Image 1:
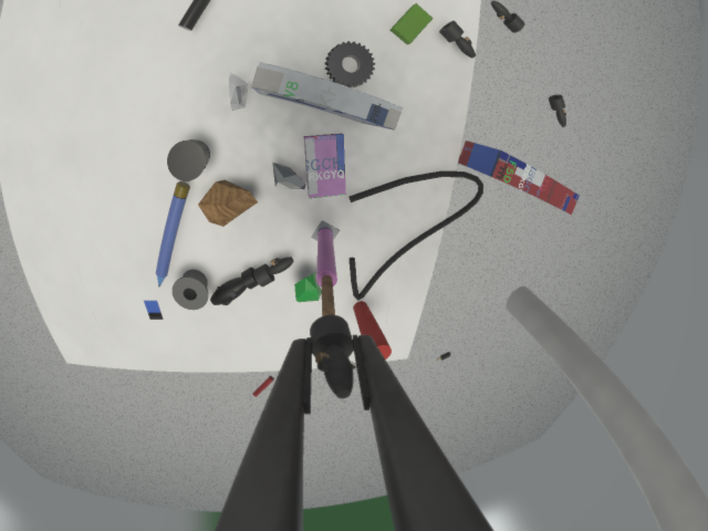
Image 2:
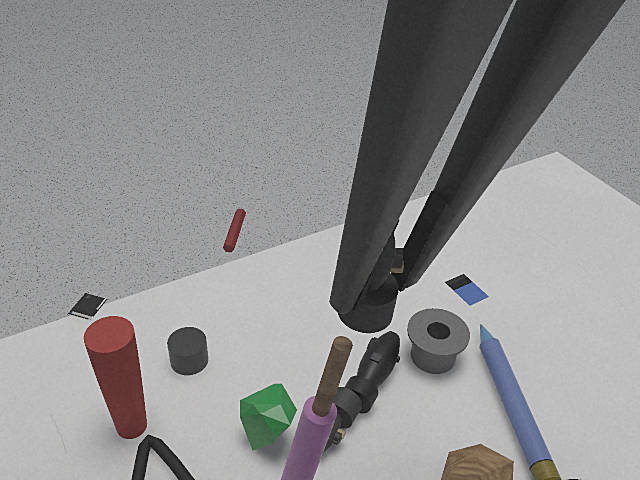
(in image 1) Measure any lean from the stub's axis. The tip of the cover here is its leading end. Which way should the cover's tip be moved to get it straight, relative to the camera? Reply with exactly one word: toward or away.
away
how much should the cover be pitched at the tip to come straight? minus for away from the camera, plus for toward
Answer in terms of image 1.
-3°
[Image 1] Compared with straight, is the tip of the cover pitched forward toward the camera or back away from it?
The tip is pitched forward toward the camera.
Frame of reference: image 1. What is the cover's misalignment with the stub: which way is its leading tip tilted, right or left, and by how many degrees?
Left, 6 degrees
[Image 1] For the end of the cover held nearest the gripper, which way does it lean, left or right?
right
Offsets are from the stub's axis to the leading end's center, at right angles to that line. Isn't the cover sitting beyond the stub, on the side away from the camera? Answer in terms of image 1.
No
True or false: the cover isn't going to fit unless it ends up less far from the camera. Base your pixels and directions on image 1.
False
